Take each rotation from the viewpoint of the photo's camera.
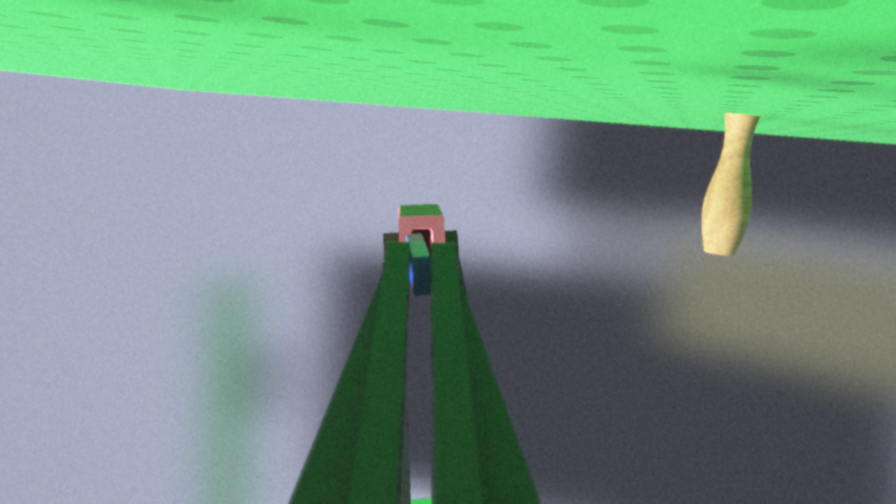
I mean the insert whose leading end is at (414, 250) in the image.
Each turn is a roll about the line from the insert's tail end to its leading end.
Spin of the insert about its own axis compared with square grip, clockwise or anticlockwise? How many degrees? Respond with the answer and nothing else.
Anticlockwise, 4°
